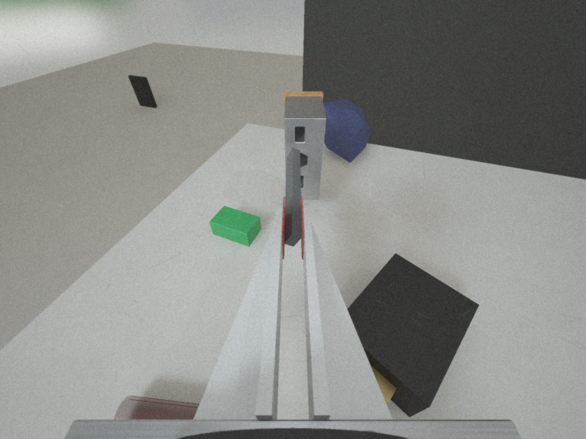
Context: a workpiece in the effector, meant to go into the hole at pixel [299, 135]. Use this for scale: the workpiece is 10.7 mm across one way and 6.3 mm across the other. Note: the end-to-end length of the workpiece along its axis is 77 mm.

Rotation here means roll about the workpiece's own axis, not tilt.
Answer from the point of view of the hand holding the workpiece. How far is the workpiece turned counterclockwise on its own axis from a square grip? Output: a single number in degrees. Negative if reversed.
-27
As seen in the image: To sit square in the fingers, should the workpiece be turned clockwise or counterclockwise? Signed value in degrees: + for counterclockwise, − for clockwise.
27
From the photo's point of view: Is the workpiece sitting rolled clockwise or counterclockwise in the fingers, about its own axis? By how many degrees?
27 deg clockwise
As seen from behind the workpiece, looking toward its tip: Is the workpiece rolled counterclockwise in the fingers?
No
